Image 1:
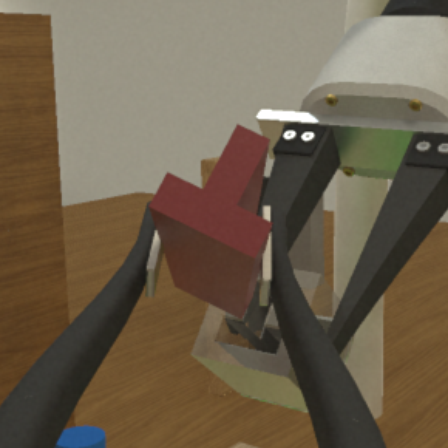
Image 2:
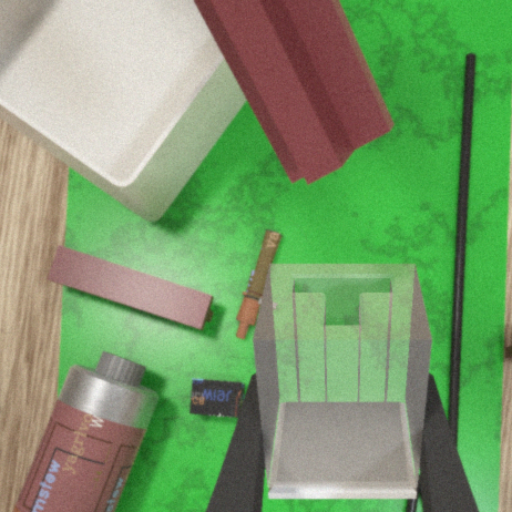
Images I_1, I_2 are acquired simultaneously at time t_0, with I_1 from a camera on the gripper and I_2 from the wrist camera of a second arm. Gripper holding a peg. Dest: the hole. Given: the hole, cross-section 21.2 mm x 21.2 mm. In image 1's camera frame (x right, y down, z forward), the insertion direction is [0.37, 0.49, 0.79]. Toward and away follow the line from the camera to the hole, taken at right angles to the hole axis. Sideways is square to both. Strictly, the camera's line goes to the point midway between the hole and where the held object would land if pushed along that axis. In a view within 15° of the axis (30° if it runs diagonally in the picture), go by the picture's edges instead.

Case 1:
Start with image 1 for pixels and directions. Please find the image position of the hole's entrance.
(255, 314)

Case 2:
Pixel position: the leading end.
(224, 270)

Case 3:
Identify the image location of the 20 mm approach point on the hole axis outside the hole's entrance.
(229, 287)

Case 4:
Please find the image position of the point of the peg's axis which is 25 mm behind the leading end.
(225, 252)

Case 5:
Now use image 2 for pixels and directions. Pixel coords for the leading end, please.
(336, 162)

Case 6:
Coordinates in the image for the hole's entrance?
(342, 297)

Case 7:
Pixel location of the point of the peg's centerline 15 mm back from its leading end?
(293, 77)

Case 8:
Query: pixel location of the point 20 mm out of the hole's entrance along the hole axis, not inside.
(342, 201)

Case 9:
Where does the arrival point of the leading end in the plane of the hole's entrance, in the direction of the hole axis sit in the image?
(336, 302)

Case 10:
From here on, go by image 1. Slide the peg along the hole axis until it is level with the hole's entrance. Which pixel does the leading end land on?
(260, 308)

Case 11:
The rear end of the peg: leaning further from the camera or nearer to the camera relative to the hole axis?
Nearer

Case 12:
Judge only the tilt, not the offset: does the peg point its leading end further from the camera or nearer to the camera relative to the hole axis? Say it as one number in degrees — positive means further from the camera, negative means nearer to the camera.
28

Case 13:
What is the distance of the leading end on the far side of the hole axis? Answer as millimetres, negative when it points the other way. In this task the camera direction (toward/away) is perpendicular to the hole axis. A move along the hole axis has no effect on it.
0.1

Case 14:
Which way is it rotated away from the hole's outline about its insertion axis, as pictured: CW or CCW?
CW

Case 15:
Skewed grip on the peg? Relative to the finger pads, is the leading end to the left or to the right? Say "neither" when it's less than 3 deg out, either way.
neither

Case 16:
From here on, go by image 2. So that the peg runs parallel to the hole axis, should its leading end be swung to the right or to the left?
Left
